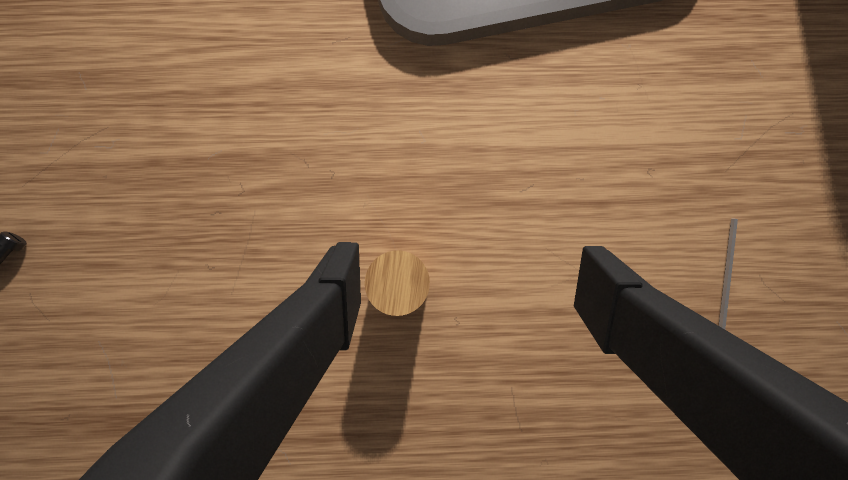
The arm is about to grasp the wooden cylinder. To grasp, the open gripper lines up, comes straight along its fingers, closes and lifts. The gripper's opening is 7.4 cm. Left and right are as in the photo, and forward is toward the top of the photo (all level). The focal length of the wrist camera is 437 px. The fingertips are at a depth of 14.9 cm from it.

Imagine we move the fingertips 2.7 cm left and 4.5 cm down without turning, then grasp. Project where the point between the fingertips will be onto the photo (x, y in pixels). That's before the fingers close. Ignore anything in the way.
[397, 283]

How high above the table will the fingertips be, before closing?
3.7 cm

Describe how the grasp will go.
It slips out as the fingers close.
